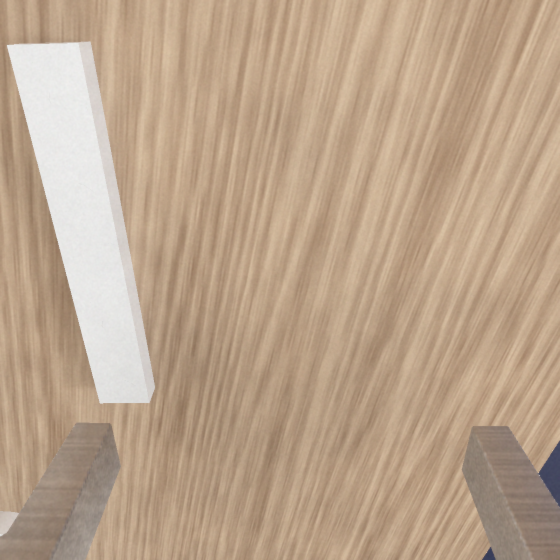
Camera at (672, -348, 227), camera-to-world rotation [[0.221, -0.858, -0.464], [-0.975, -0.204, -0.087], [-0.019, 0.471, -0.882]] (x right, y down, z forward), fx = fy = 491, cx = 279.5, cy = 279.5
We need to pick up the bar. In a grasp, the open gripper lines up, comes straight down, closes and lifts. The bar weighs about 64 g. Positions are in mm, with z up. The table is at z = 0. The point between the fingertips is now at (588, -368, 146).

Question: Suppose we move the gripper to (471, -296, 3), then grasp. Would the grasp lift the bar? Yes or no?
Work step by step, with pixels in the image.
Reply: Open fingertips: (56, 377) and (192, 377)
Their height above the table: 3 mm
Way in: clear.
The fingers overlap it by 10 mm from their tips.
Width at the pads: 28 mm
Once gripped, the pads press on it head-on.
Weight: about 64 g
Center of mass: (95, 250), 83 mm horizontally from the middle of where it's gripped
The pads can hold that.
Answer: Yes

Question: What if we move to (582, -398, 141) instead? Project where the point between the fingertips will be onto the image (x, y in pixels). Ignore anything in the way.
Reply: (402, 471)

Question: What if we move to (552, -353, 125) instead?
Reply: (213, 468)

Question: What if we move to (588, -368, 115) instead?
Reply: (291, 364)

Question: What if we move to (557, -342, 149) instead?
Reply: (161, 525)
